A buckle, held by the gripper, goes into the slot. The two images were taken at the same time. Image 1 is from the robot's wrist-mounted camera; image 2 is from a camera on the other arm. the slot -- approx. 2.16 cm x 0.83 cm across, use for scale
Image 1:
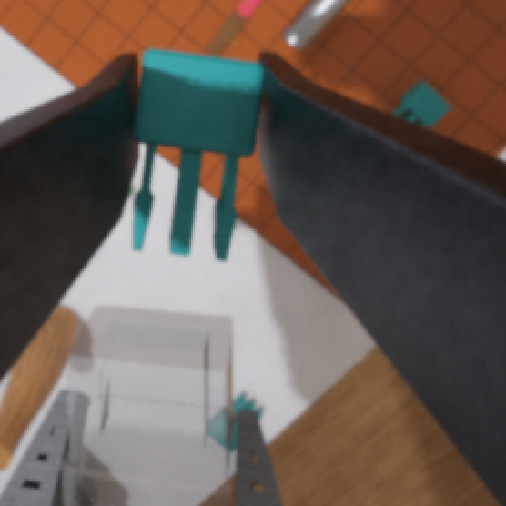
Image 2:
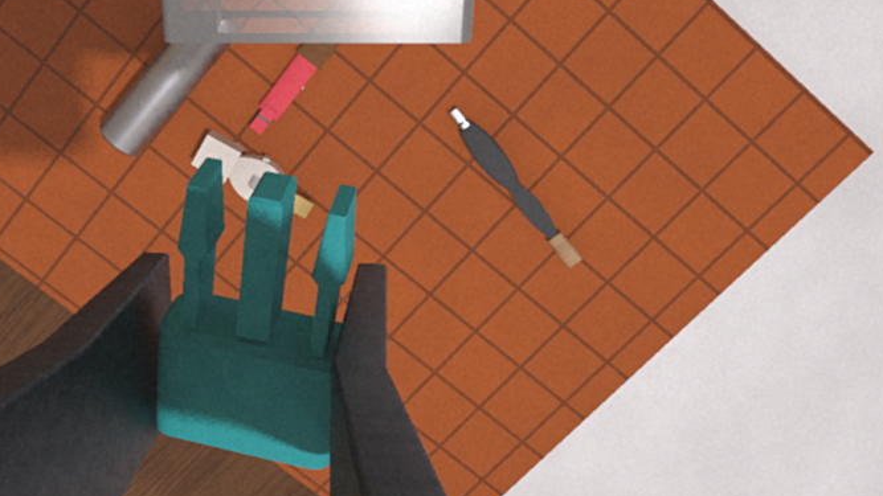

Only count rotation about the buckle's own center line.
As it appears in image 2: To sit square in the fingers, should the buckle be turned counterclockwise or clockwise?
counterclockwise

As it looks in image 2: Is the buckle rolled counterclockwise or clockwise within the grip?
clockwise

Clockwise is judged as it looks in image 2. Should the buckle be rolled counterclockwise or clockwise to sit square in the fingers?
counterclockwise
